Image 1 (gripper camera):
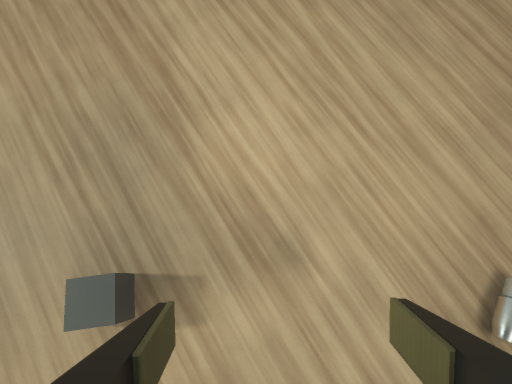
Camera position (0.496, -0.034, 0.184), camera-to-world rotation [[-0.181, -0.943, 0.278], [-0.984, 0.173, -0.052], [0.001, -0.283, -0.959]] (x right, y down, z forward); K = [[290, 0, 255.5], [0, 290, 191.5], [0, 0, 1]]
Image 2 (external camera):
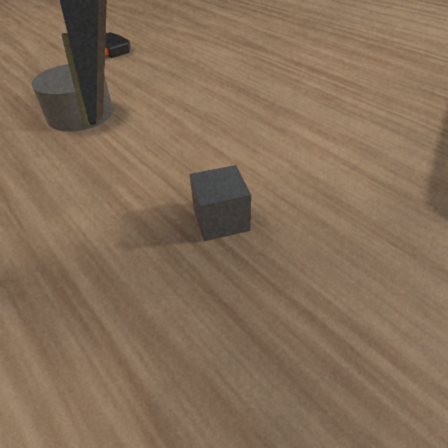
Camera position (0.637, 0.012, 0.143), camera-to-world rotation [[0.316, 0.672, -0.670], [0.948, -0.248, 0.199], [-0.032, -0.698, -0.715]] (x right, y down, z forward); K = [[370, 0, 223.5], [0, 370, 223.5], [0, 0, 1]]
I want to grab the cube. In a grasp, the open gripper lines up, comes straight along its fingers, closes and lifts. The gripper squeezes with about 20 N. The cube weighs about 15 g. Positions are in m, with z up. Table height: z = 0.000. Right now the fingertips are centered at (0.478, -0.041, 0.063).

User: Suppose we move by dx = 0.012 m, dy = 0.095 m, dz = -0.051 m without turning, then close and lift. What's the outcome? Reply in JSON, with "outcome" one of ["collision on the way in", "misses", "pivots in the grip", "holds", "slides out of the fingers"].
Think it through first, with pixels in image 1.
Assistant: Open fingertips: (23, 320) and (173, 318)
Their height above the table: 0.012 m
Way in: clear.
The fingers overlap it by 0.014 m from their tips.
Width at the pads: 0.025 m
Once gripped, the pads press on it head-on.
Weight: about 15 g
Center of mass: (102, 299)
The pads can hold that.
Answer: {"outcome": "holds"}

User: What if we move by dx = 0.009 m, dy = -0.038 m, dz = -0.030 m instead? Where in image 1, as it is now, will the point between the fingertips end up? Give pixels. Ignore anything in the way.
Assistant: (348, 277)

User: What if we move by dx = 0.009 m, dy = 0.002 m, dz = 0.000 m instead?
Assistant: (273, 297)
